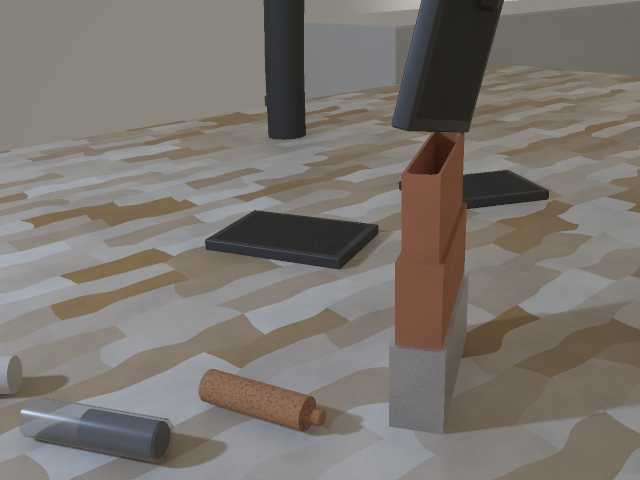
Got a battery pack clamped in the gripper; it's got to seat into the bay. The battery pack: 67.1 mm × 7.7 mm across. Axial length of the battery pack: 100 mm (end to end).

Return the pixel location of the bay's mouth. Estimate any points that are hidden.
[436, 150]
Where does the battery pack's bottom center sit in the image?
[433, 130]
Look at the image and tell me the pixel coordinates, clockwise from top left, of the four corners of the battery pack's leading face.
[392, 127], [453, 129], [467, 132], [407, 131]
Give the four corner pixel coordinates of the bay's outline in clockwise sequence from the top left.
[435, 131], [461, 132], [437, 175], [405, 173]
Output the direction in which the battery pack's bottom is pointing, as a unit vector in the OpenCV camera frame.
[-0.21, 0.94, 0.26]
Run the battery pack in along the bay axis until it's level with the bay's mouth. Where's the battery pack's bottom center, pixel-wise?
[432, 149]
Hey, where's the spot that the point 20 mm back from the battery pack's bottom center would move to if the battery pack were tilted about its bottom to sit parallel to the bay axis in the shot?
[434, 79]
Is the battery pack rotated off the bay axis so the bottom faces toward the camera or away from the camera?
toward
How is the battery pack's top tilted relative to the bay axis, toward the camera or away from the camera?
away
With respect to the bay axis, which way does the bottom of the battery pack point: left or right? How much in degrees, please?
13° left
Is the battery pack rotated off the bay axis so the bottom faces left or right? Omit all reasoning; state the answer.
left
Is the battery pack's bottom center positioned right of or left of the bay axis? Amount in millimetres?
1.5 mm left
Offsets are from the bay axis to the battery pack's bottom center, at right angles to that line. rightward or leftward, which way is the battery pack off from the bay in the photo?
leftward
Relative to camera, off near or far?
Far
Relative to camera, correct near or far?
Near
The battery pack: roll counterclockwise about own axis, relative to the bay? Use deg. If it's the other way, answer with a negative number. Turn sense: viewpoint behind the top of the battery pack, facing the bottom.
-14
